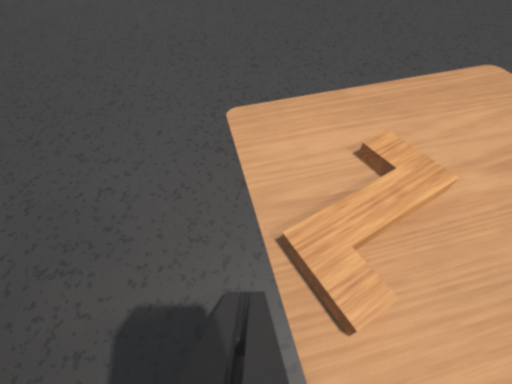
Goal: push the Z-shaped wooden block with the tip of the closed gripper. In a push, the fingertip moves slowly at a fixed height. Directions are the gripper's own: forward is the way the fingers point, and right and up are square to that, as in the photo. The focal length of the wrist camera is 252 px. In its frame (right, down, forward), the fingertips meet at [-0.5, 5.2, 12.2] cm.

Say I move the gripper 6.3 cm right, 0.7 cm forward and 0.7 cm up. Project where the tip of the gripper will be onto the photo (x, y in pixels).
[370, 274]

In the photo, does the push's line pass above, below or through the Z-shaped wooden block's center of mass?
Below it

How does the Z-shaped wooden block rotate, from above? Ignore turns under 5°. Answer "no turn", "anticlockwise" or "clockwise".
anticlockwise

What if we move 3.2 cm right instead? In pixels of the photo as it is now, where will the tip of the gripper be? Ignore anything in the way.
[312, 296]
